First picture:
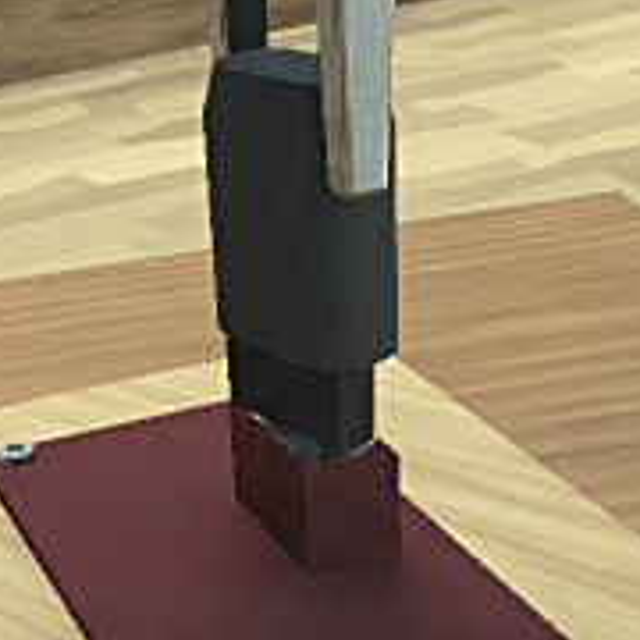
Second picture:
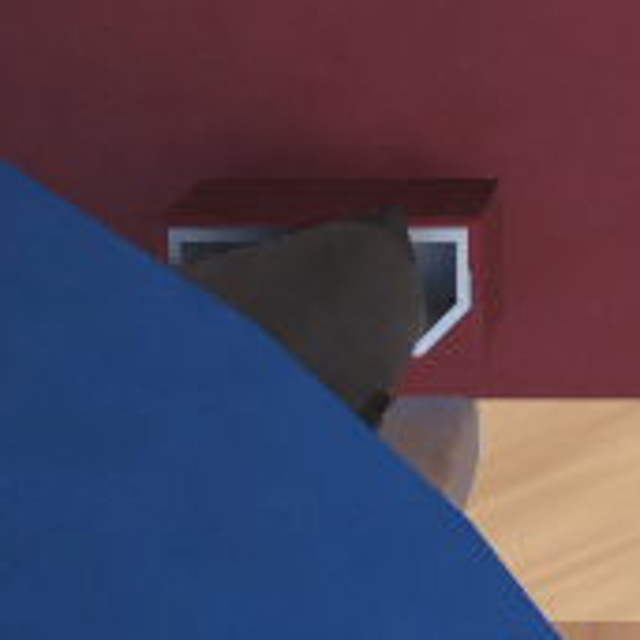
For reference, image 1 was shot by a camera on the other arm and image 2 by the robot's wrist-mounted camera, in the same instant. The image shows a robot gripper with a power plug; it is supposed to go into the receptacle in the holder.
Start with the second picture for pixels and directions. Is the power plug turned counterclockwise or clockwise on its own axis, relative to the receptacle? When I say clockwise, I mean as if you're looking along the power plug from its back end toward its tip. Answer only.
Counterclockwise
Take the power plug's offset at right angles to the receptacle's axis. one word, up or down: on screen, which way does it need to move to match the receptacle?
down
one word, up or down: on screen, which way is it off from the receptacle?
up
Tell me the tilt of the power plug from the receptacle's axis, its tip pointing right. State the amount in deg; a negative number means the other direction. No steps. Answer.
0.0
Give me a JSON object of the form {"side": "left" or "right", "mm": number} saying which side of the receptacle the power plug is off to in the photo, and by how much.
{"side": "left", "mm": 3}
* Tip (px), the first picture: (309, 418)
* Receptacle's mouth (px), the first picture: (310, 425)
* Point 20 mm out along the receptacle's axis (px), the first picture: (303, 282)
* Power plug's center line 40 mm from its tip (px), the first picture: (295, 113)
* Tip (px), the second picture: (284, 287)
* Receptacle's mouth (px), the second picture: (320, 292)
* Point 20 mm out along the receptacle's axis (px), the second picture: (265, 364)
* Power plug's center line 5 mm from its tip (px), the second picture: (271, 303)
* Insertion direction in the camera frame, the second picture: [0.00, -0.17, 0.99]
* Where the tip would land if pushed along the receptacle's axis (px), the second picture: (290, 280)
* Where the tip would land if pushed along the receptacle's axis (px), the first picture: (310, 433)
